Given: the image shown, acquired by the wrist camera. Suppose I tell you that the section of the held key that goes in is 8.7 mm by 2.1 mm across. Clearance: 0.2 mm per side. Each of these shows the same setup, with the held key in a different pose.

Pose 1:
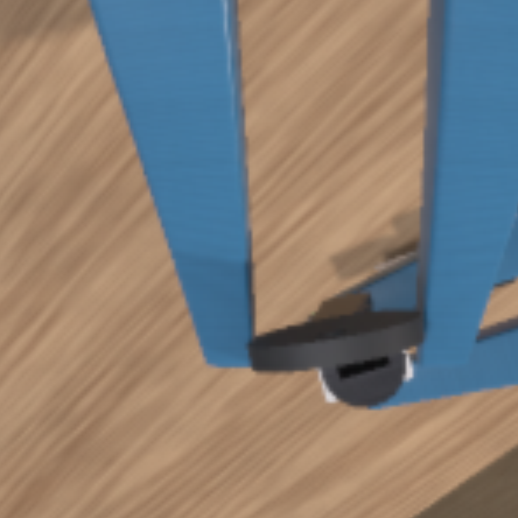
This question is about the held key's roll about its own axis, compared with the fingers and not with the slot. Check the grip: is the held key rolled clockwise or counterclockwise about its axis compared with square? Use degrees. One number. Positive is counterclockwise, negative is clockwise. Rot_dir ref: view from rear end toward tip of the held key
10

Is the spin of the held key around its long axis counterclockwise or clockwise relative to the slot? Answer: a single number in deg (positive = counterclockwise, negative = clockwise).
-7

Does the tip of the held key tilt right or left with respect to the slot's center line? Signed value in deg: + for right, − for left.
5

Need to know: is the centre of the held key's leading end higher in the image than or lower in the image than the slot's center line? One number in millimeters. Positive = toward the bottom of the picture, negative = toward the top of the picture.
-11.1

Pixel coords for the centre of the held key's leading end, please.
(351, 300)

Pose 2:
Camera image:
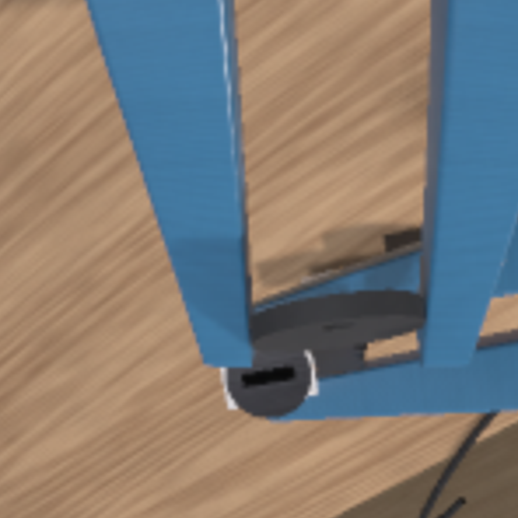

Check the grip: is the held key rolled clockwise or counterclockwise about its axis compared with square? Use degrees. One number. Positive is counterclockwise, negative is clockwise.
7

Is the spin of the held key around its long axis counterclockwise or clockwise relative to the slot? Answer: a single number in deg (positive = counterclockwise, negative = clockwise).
-2

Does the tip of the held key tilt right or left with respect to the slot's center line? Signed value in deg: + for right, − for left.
6

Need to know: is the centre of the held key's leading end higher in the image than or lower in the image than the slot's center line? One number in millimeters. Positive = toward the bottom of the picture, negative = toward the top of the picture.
-2.1

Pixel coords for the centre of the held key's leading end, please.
(343, 366)

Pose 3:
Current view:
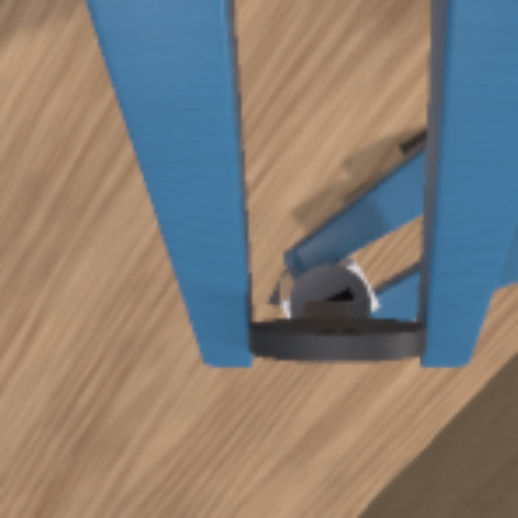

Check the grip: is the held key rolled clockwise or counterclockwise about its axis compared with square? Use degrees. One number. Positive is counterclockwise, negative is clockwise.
0

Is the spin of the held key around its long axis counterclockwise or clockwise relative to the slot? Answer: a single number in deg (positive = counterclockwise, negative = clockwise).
-28

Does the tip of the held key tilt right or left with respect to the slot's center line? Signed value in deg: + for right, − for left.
2

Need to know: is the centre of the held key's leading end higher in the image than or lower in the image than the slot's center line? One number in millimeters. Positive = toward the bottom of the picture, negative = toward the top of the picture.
-1.1

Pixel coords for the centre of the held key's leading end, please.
(330, 306)

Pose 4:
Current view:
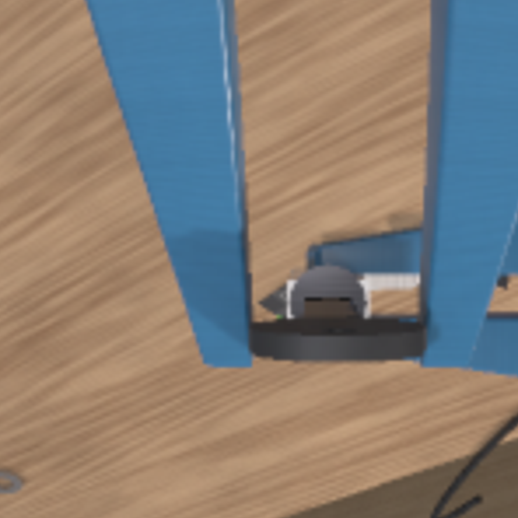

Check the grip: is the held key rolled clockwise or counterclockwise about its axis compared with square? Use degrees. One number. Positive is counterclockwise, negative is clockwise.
0

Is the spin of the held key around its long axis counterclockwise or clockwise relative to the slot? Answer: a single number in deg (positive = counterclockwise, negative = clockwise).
0

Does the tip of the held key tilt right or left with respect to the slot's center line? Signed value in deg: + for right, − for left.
0

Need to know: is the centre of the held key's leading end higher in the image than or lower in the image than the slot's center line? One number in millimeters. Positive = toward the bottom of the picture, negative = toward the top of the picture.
-1.5

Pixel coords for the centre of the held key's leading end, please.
(330, 306)

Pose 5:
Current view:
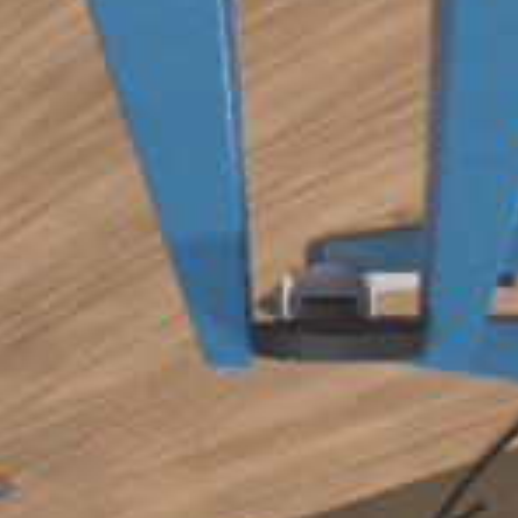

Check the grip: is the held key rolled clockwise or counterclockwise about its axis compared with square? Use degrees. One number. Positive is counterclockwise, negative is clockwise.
0

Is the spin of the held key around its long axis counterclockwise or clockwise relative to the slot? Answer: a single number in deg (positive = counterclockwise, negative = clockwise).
0

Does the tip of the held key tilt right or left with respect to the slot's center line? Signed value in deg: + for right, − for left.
0

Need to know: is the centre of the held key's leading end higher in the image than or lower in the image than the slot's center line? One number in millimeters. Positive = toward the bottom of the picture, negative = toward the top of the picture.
0.0

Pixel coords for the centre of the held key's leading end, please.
(330, 306)
